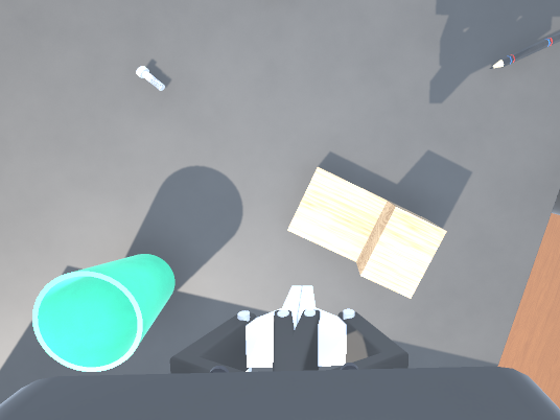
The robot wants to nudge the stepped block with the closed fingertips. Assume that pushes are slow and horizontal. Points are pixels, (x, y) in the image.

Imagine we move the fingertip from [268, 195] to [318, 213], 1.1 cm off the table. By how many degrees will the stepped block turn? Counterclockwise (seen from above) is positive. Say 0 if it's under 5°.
0
